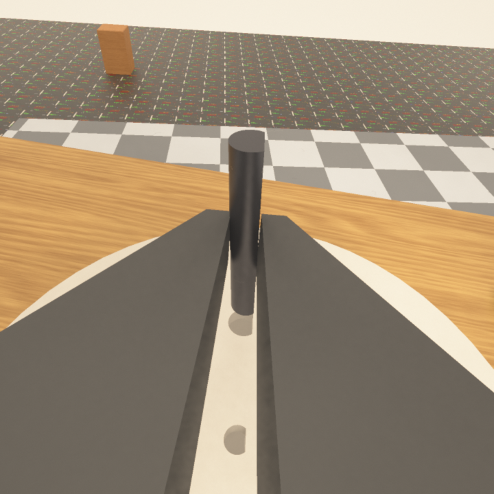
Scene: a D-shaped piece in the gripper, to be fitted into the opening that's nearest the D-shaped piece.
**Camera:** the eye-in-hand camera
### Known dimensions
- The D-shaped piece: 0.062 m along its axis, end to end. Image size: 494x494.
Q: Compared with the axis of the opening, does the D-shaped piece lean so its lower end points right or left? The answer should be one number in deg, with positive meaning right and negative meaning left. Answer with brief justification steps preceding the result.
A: Lower end at (245, 303)
50 mm back along its center line: (249, 185)
If it were straight, that would be at (257, 186)
The difference has a component of 7.7 px left
At about 4.01 px/mm, that's 7.7 / 4.01 = 1.9 mm
Its back end leans asin(1.9 / 50) = 2° that way, so its lower end points right
So: 2
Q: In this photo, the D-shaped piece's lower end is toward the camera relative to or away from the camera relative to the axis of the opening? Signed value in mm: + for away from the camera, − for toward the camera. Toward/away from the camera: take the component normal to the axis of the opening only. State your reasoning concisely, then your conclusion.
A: Lower end at (245, 303), opening at (243, 322)
Gap along the axis ≈ 16.0 mm
Pushed straight in, it lands at (243, 327)
Its miss has a component of 4.6 px toward the camera
Scale that way ≈ 2.24 px/mm
Offset = 4.6 / 2.24 = 2.1 mm
So: -2.1
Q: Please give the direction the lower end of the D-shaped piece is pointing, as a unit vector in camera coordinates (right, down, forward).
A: [-0.03, 0.70, 0.71]
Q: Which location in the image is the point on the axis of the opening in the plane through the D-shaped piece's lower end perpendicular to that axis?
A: (245, 298)
